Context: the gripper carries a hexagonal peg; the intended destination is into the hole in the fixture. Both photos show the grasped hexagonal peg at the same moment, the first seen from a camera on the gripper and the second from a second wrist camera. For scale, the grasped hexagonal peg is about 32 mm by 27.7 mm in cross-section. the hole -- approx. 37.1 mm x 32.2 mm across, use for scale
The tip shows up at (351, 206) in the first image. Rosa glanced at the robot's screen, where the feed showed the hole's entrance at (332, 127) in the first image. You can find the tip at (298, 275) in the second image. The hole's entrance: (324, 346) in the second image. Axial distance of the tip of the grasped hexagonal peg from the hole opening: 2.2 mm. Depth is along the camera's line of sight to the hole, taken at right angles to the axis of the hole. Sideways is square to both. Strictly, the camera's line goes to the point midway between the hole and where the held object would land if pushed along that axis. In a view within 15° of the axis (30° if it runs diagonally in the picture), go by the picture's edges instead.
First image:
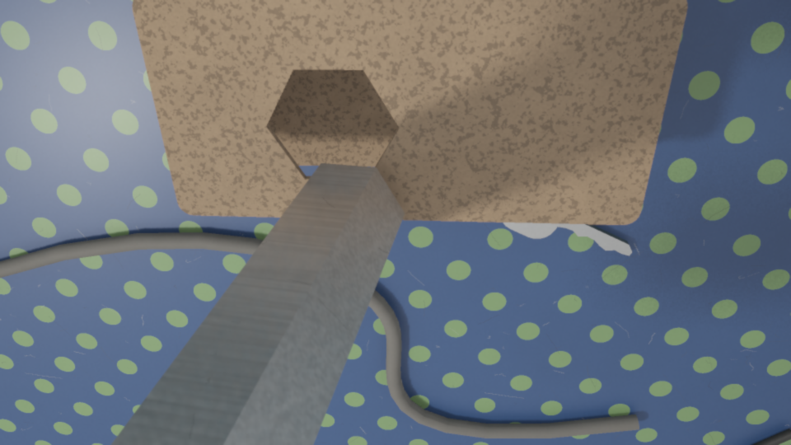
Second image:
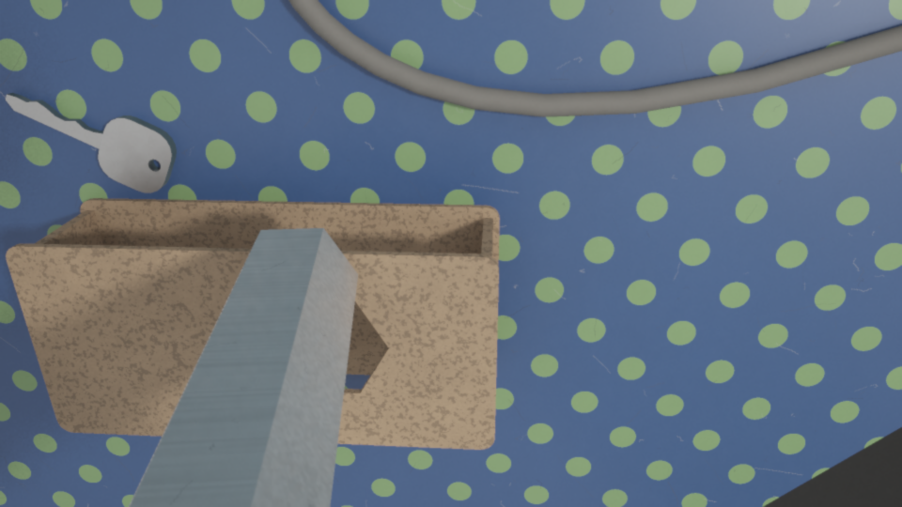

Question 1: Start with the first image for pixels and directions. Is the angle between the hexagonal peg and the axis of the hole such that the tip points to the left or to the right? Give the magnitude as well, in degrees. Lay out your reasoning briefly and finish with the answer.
Tip at (351, 206)
50 mm back along its center line: (291, 315)
If it were straight, that would be at (322, 318)
The difference has a component of 30.0 px to the left
At about 4.54 px/mm, that's 30.0 / 4.54 = 6.6 mm
Its back end leans asin(6.6 / 50) = 8° that way, so its tip points to the right
Answer: Right, 8°

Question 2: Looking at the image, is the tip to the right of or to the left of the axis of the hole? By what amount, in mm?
Right, 12.3 mm

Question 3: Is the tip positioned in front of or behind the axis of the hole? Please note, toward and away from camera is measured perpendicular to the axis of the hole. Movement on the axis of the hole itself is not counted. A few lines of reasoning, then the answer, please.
The first image: tip at (351, 206), hole at (332, 127)
The second image: tip at (298, 275), hole at (324, 346)
Let g be the gap along the axis, d the offset away from the first image's camera, and s the offset to the right in the first image
s ≈ 12.3 mm
In the first image it looks 18.8 mm out along the axis: 0.41 g + 0.91 d - 0.08 s = 18.8
In the second image it looks -14.7 mm out along the axis: 0.58 g - 0.81 d + 0.07 s = -14.7
Solving: g = 2.2 mm, d = 20.8 mm
Answer: Behind
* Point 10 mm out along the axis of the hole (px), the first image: (326, 141)
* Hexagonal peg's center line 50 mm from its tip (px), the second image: (264, 387)
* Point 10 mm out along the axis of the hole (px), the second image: (315, 366)
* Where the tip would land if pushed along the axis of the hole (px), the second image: (300, 271)
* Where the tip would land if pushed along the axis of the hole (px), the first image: (352, 203)

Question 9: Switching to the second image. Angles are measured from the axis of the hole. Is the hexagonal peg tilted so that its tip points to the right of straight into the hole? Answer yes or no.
no

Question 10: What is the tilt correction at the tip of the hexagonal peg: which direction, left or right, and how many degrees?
Right, 7°

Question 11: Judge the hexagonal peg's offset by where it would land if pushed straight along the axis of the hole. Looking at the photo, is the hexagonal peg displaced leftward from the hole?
Yes

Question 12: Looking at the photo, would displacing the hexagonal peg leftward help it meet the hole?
No
